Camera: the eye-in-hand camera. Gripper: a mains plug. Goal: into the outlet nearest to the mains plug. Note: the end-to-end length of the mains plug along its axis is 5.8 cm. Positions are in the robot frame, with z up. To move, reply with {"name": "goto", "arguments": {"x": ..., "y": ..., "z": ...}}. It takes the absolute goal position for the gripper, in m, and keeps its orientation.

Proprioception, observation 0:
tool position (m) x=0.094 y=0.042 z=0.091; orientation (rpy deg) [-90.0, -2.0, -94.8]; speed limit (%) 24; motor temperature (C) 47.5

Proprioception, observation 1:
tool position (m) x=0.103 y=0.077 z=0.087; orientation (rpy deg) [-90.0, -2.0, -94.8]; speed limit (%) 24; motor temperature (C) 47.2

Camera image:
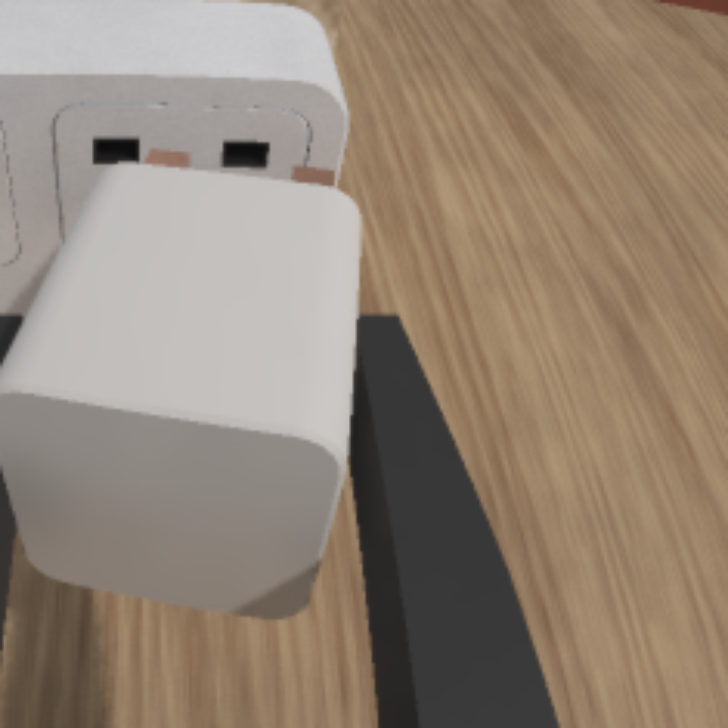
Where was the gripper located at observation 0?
x=0.094 y=0.042 z=0.091
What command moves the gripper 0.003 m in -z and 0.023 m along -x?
{"name": "goto", "arguments": {"x": 0.080, "y": 0.077, "z": 0.084}}
